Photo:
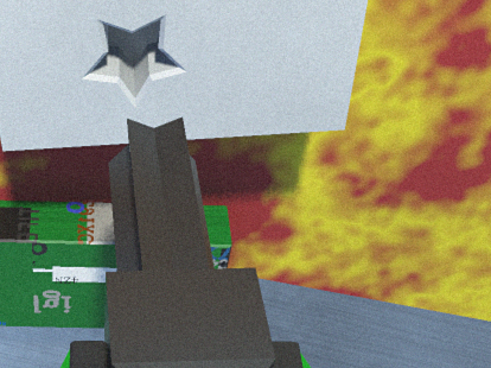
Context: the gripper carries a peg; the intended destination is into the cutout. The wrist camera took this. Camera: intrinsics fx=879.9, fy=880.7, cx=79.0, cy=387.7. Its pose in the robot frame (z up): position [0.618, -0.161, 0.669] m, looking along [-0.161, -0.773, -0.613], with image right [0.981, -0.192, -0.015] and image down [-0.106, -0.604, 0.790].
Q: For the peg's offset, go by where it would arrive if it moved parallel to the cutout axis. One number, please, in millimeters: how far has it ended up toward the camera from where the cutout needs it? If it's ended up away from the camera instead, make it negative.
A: -4.7 mm
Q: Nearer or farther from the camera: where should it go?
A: nearer
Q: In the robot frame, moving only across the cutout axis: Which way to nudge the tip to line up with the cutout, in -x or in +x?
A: -x
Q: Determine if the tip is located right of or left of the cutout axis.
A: right
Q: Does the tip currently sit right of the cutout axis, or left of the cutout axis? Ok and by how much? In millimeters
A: right, 3.1 mm
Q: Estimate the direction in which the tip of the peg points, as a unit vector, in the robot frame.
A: [-0.05, -0.01, -1.00]
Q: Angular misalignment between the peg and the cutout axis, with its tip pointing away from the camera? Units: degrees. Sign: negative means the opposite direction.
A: +0.6
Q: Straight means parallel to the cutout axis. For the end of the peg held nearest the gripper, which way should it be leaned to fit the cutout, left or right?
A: left
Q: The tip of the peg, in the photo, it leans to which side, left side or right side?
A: left
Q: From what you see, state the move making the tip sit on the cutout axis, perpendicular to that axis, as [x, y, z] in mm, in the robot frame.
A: [-2.7, 4.9, 0.0]
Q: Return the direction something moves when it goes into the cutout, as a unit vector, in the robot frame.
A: [0.00, 0.00, -1.00]
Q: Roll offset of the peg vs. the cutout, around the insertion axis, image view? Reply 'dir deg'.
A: cw 4.3
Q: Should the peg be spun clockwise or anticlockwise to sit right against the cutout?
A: anticlockwise
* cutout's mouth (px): (133, 59)
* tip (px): (152, 149)
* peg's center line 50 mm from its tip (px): (175, 326)
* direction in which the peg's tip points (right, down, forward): [-0.03, -0.78, 0.63]
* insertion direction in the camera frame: [0.02, -0.79, 0.61]
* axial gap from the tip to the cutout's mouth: 26.4 mm
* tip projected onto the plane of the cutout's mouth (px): (148, 77)
